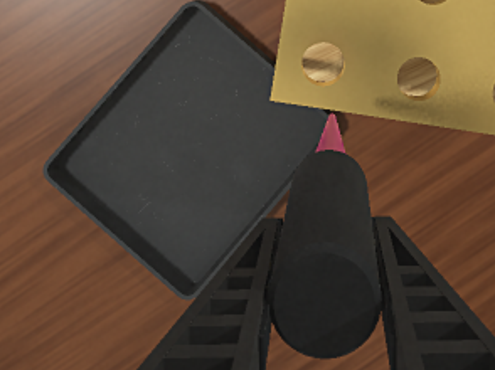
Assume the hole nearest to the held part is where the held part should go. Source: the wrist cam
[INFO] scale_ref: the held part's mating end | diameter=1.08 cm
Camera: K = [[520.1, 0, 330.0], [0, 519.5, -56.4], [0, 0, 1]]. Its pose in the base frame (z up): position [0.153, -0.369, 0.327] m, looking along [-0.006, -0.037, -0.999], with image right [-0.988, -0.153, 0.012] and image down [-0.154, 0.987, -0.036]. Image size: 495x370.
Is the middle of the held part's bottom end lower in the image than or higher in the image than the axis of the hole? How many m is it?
Lower, 0.0115 m

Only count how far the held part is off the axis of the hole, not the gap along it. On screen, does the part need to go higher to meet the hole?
Yes

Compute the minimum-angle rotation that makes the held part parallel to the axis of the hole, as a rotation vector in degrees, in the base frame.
[0, -2, 0]

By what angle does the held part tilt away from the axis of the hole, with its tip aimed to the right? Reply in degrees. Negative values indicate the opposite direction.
1.5

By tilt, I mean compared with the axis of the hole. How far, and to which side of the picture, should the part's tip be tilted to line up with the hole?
1.5° to the left

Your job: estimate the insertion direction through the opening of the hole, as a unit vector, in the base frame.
[0.00, 0.00, -1.00]

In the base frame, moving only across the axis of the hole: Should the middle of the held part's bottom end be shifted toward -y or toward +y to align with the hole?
-y

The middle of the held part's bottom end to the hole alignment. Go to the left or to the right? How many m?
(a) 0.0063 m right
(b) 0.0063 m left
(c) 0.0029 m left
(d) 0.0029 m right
c

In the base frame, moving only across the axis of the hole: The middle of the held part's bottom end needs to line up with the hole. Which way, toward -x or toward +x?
+x

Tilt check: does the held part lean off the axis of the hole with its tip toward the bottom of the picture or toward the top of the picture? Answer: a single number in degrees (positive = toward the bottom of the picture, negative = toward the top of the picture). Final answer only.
0.1

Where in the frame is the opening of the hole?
(323, 64)

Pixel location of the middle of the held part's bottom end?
(332, 117)

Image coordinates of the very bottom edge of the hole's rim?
(323, 86)

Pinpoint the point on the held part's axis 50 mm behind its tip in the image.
(329, 183)

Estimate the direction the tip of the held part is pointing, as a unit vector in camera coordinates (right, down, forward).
[0.02, 0.04, 1.00]

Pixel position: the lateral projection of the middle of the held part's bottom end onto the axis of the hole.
(322, 80)
